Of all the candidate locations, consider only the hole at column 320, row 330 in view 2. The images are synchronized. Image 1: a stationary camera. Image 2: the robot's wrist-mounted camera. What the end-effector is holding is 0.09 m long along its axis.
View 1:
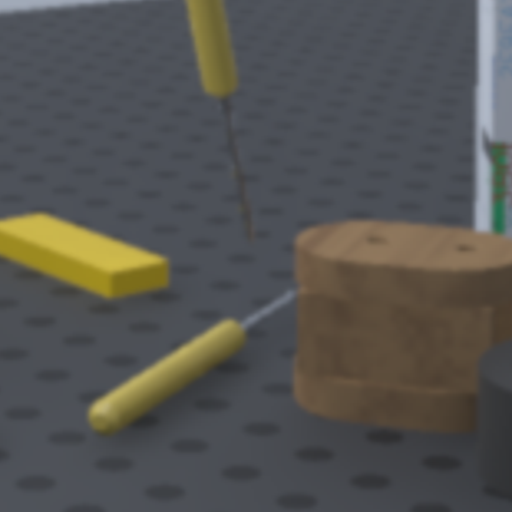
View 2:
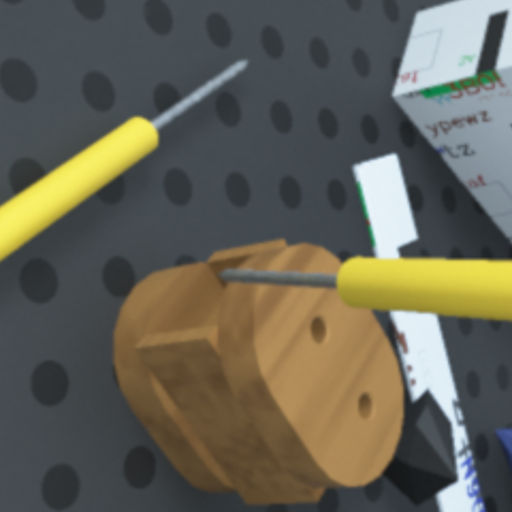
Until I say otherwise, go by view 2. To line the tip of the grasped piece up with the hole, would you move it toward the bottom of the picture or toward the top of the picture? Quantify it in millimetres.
10.8 mm down

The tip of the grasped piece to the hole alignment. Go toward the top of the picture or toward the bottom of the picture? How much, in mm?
10.8 mm down

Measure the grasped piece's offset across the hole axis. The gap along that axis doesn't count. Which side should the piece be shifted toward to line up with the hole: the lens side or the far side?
the far side

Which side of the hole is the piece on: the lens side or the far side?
the lens side

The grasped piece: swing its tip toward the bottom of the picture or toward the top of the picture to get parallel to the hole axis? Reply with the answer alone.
down

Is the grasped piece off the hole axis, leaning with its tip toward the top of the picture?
yes

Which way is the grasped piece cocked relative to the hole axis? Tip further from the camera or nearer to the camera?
further
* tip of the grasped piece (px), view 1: [252, 245]
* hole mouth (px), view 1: [378, 239]
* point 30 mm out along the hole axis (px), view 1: [380, 83]
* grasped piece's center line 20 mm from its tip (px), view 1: [234, 152]
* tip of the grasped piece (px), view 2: [218, 275]
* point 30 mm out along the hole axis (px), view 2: [477, 308]
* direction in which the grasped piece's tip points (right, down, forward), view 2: [-0.68, 0.00, 0.73]
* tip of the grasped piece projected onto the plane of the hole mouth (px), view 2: [217, 275]
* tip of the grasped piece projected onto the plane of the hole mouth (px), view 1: [252, 245]
